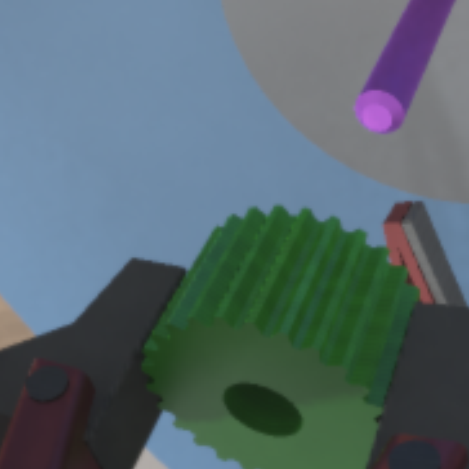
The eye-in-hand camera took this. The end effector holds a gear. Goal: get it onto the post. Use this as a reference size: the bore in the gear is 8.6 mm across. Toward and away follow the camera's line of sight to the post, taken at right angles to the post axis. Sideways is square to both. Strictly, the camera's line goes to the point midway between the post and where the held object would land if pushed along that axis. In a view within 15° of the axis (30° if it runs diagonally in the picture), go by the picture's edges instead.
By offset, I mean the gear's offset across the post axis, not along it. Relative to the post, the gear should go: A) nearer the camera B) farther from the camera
B
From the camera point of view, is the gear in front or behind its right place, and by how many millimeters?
In front, 3.5 mm
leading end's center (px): (310, 296)
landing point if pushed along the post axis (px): (395, 105)
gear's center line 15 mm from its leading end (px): (269, 395)
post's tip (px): (376, 117)
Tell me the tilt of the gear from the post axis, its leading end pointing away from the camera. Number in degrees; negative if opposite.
+0.4
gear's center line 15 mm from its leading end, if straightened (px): (269, 395)
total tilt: 0.4°
